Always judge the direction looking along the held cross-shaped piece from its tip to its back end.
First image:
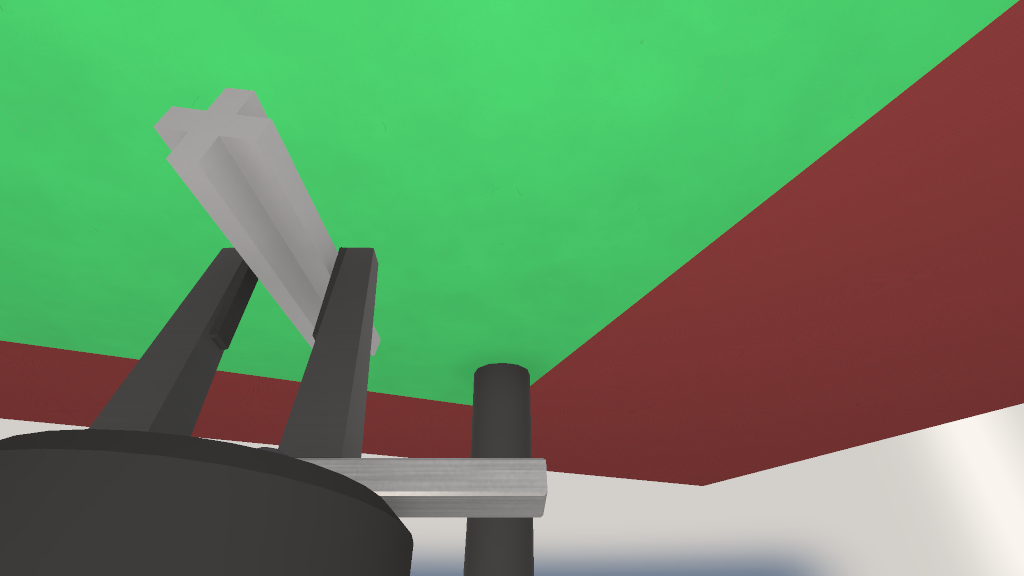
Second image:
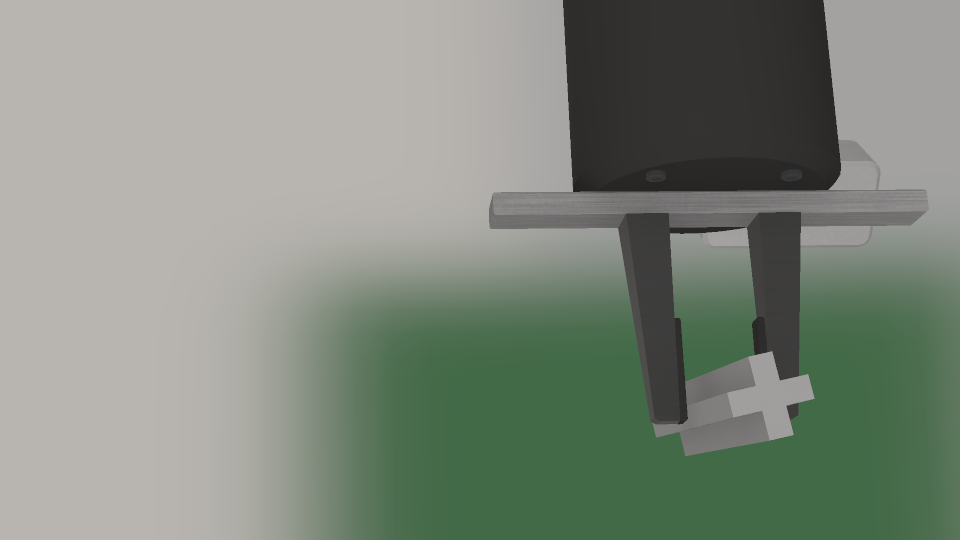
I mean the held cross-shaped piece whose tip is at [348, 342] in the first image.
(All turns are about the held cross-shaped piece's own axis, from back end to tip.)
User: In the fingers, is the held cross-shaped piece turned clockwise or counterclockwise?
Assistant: Counterclockwise
